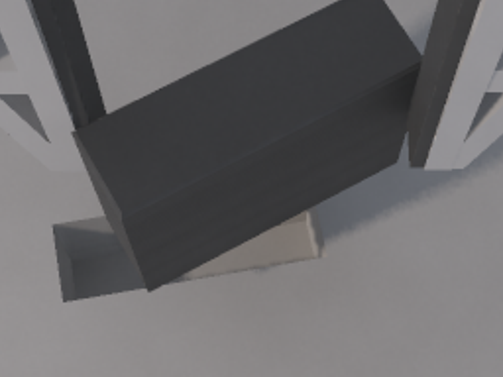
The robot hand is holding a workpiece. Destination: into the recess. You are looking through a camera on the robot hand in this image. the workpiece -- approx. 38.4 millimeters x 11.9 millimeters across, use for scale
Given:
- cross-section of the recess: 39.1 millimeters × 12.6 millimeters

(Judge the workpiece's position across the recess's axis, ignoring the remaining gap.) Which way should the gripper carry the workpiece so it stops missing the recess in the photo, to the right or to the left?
It should carry it to the left.
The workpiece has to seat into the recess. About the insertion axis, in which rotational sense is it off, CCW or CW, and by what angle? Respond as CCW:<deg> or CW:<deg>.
CCW:19
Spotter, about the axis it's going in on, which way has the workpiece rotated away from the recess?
Counterclockwise
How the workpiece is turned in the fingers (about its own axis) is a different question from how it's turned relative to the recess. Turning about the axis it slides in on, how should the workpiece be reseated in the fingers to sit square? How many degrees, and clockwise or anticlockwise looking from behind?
29 degrees clockwise
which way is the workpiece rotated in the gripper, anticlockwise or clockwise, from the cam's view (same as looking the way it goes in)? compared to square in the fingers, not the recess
anticlockwise
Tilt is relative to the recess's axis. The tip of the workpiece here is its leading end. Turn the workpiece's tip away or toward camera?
toward
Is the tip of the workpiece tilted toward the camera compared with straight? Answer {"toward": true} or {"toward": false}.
{"toward": false}
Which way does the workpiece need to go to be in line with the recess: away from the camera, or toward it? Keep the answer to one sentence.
It needs to go toward the camera.
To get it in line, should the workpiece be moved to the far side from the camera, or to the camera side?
To the camera side, 0.9 mm.
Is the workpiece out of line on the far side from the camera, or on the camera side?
On the far side from the camera, 0.9 mm.
